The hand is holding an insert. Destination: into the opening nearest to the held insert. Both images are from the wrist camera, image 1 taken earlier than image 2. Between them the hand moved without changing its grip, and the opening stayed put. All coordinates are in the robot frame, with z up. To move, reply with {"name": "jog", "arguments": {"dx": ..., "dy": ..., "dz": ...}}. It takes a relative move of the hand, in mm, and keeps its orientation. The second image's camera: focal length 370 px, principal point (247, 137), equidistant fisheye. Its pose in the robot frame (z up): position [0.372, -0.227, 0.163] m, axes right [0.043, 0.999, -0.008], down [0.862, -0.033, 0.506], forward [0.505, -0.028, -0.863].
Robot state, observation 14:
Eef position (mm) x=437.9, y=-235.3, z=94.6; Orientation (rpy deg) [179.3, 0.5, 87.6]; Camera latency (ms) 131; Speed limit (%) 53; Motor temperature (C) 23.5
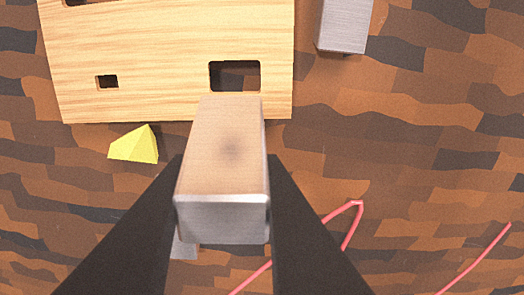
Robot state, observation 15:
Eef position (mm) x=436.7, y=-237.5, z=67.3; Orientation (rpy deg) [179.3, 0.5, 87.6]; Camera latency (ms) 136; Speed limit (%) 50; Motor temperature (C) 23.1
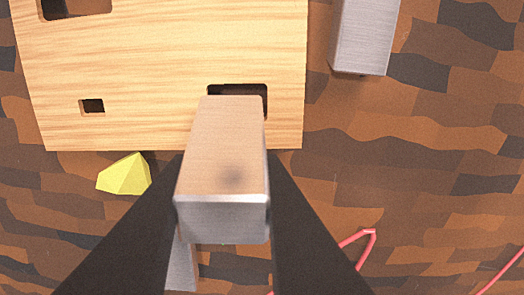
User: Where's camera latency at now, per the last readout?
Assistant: 136 ms
